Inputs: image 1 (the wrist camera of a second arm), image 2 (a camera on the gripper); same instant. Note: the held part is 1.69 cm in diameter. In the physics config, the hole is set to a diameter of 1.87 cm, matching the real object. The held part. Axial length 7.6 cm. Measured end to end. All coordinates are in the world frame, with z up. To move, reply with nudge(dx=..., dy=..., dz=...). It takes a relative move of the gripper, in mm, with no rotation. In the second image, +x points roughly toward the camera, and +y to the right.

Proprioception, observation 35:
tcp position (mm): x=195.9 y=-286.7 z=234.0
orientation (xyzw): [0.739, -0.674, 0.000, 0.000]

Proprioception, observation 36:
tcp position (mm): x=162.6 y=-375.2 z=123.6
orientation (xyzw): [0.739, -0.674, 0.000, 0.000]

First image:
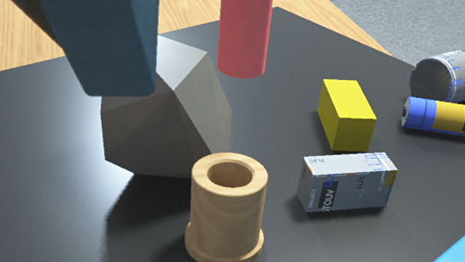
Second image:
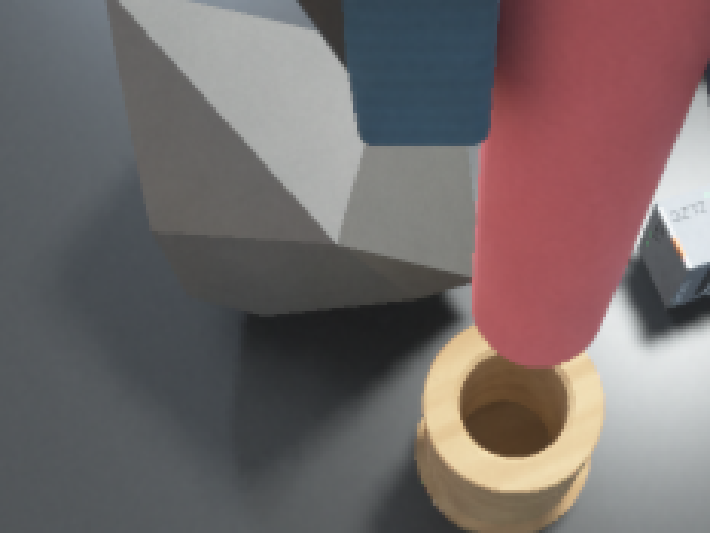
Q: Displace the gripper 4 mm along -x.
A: nudge(dx=-4.0, dy=0.0, dz=0.0)
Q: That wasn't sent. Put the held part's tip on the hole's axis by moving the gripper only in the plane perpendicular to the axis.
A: nudge(dx=0.7, dy=-0.3, dz=0.0)
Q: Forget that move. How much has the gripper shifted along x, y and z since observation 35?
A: x=-33.3 y=-88.5 z=-110.4
